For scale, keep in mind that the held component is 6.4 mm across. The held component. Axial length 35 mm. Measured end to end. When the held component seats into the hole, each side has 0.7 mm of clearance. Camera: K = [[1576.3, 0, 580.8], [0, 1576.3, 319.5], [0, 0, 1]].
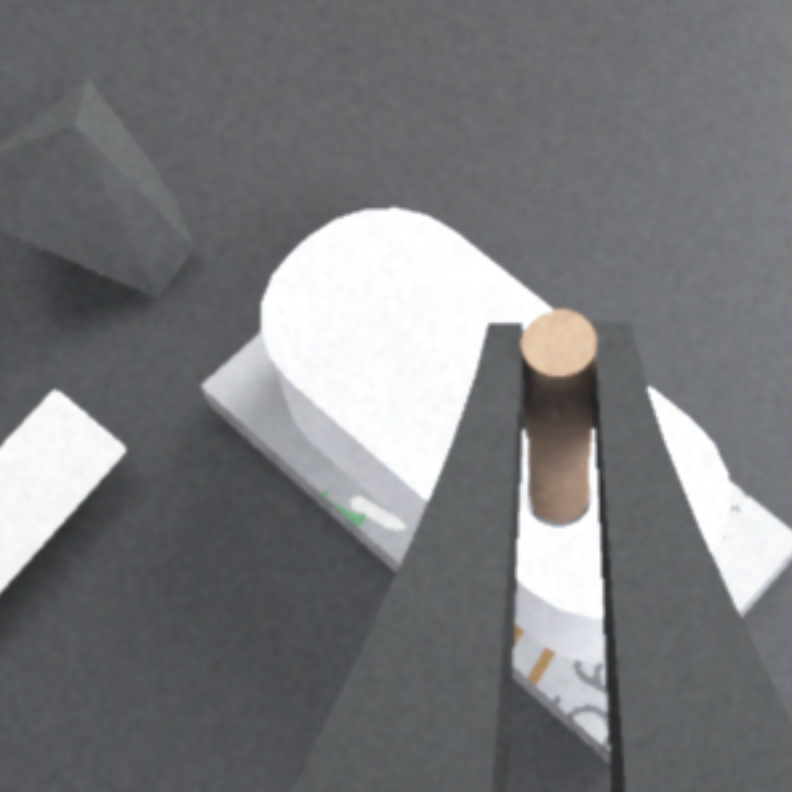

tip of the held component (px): (559, 493)
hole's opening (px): (558, 495)
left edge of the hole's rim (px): (523, 495)
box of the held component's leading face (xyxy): [528, 465, 589, 522]
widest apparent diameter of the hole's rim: 70 px
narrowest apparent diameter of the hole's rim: 65 px
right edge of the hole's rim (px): (593, 495)
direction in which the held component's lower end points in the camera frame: [-0.01, 0.47, 0.88]
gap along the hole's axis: 11.1 mm
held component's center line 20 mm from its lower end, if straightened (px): (559, 413)
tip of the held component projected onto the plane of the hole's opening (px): (559, 530)

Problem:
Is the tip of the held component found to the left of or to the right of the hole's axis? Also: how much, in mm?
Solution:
0.0 mm

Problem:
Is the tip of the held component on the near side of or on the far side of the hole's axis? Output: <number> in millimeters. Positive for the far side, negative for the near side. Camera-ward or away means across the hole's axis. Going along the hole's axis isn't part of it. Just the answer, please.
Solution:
-4.2

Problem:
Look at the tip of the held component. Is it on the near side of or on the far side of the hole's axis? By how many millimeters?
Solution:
near side, 4.2 mm
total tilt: 0.0°
